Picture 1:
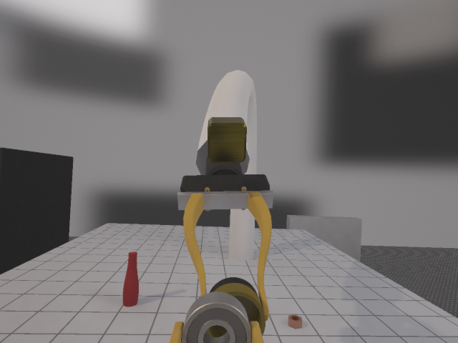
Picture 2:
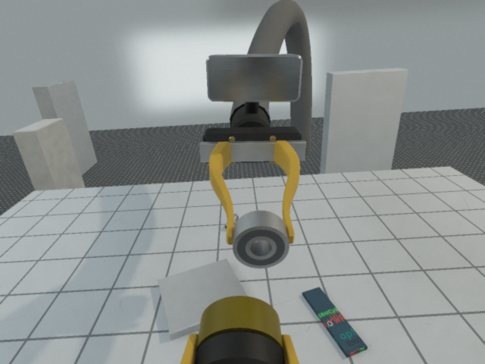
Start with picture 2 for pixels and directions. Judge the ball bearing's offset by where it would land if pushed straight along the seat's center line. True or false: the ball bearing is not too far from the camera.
True

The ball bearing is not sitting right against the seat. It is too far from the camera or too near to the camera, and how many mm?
Too near to the camera, by 12.7 mm.

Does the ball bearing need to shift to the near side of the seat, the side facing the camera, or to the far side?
far

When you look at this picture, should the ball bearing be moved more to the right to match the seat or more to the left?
left

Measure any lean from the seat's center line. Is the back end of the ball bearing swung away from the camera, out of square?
No

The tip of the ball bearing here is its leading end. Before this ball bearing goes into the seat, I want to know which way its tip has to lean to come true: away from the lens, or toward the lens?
Toward the lens
